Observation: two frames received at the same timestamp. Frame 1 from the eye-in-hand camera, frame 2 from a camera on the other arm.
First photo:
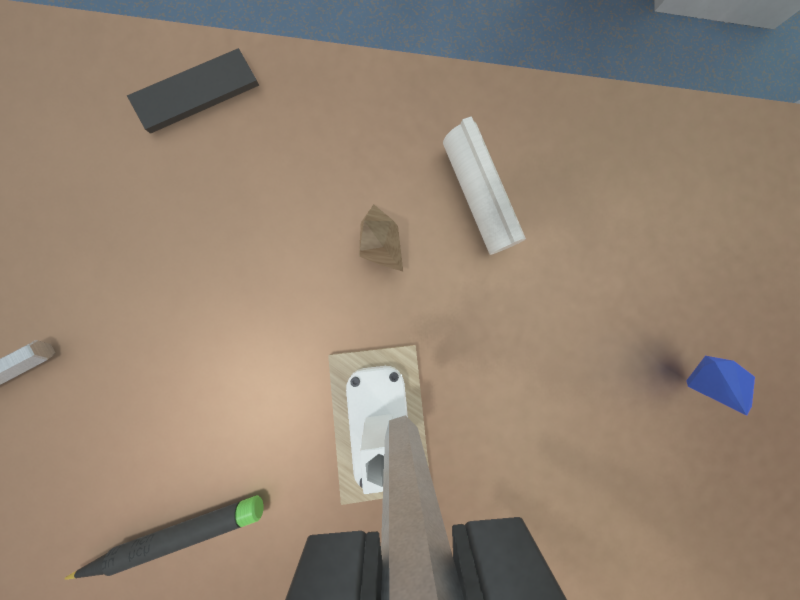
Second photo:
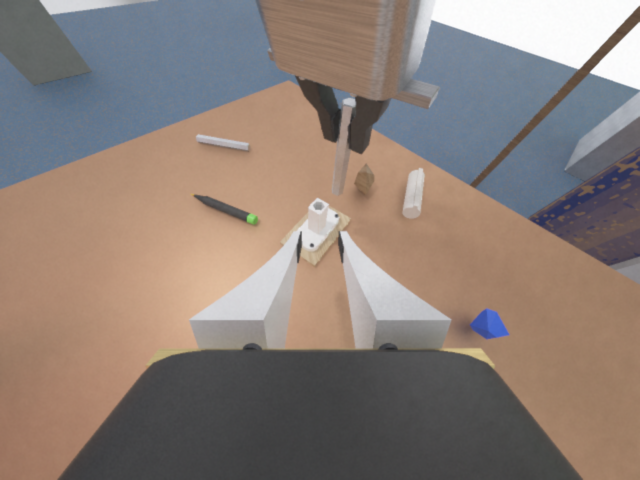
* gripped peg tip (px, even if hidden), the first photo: (401, 431)
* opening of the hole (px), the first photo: (380, 470)
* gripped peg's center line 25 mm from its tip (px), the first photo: (405, 466)
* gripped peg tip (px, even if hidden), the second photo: (337, 191)
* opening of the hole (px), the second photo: (318, 205)
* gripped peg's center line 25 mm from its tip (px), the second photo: (340, 172)
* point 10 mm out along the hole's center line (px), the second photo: (319, 199)
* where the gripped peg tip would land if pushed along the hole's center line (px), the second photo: (335, 199)
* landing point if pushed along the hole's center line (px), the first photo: (398, 420)
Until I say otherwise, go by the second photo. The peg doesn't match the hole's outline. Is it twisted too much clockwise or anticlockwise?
clockwise
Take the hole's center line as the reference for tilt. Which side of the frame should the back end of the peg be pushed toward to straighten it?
Right
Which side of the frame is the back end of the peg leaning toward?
Left
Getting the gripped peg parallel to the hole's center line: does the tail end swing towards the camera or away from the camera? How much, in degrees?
1° towards
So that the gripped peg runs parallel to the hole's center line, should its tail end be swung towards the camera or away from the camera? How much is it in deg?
1° towards
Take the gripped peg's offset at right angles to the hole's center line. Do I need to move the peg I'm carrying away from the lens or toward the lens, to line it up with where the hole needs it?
I need to move it toward the lens.
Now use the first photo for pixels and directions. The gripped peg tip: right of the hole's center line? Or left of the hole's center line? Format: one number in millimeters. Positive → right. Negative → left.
9.2
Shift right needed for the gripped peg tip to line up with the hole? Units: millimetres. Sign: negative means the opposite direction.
-9.2
